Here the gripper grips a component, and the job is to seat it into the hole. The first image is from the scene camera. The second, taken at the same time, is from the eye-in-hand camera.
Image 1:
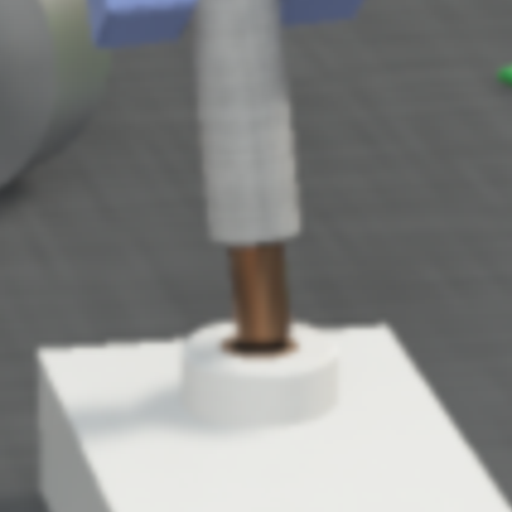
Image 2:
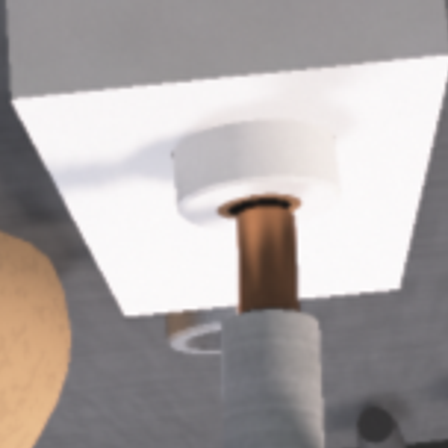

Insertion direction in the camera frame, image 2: [-0.09, -0.96, 0.27]
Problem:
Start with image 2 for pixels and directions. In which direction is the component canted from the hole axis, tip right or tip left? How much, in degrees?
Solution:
4° right
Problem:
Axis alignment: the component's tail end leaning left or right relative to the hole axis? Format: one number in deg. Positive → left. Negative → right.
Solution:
4
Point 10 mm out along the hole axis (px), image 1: (258, 248)
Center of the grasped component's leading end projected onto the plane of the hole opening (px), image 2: (265, 206)
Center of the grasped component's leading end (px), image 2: (265, 210)
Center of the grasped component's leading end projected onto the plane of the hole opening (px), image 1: (264, 345)
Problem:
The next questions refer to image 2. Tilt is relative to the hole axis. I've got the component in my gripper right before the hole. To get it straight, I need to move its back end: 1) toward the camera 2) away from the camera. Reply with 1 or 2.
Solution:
2
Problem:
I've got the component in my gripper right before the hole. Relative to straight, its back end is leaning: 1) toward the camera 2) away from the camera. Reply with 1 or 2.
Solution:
1
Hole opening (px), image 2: (259, 207)
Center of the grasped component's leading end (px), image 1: (264, 341)
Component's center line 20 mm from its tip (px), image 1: (246, 141)
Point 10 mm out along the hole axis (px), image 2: (270, 314)
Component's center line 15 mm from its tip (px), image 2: (270, 369)
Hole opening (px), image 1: (259, 345)
